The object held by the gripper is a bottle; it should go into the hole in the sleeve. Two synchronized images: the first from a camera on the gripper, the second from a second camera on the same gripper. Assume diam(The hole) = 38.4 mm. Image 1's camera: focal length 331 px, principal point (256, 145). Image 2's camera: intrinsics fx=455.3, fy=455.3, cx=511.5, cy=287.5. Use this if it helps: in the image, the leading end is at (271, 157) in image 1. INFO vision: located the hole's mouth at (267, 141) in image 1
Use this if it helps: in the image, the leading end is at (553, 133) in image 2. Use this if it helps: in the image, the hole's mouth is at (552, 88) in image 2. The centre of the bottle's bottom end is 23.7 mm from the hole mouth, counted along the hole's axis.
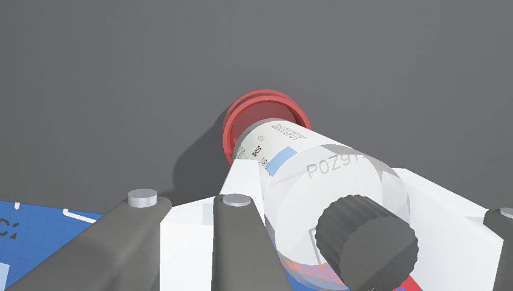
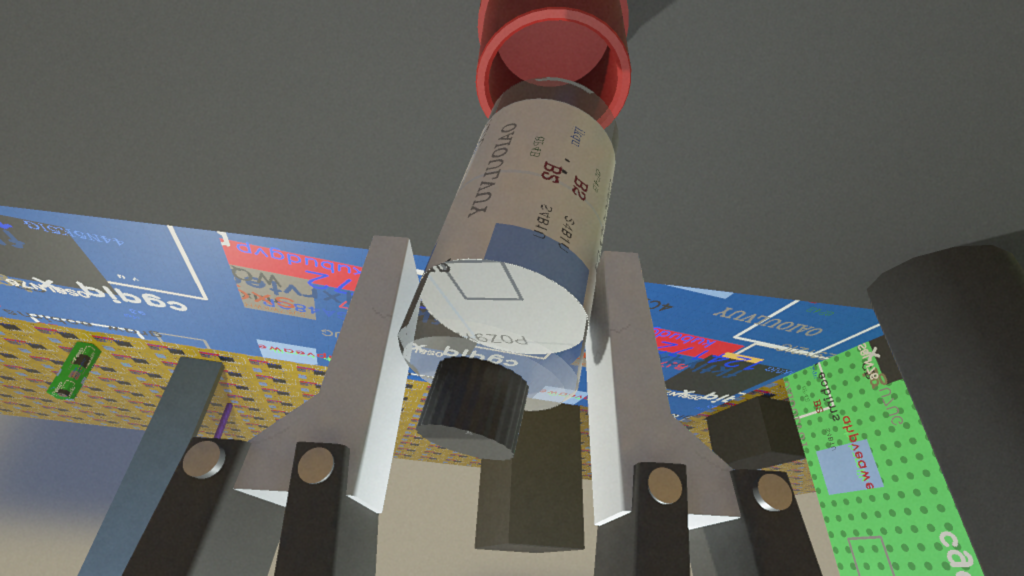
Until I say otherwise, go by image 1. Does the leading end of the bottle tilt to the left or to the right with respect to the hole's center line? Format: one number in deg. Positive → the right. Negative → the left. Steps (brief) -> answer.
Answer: Leading end at (271, 157)
50 mm back along its center line: (315, 198)
If it were straight, that would be at (283, 197)
The difference has a component of 32.4 px to the right
At about 3.48 px/mm, that's 32.4 / 3.48 = 9.3 mm
Its back end leans asin(9.3 / 50) = 11° that way, so its leading end points to the left
Answer: -11
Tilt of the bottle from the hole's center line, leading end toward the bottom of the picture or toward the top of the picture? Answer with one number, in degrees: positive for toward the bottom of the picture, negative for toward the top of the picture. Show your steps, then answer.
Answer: Leading end at (271, 157)
50 mm back along its center line: (315, 198)
If it were straight, that would be at (283, 197)
The difference has a component of 2.6 px toward the bottom of the picture
At about 3.33 px/mm, that's 2.6 / 3.33 = 0.8 mm
Its back end leans asin(0.8 / 50) = 1° that way, so its leading end points toward the top of the picture
Answer: -1
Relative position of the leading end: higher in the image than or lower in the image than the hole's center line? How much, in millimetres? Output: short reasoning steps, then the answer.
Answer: Leading end at (271, 157), hole at (267, 141)
Gap along the axis ≈ 23.7 mm
Pushed straight in, it lands at (267, 146)
Its miss has a component of 5.3 px toward the bottom of the picture
Scale that way ≈ 1.96 px/mm
Offset = 5.3 / 1.96 = 2.7 mm
Answer: Lower, 2.7 mm
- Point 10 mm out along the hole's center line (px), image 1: (269, 145)
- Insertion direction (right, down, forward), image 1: [-0.03, -0.19, 0.98]
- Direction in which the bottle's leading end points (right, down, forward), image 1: [-0.21, -0.20, 0.96]
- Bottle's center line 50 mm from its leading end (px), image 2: (509, 287)
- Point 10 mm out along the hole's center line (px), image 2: (552, 109)
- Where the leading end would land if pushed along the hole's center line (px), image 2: (553, 80)
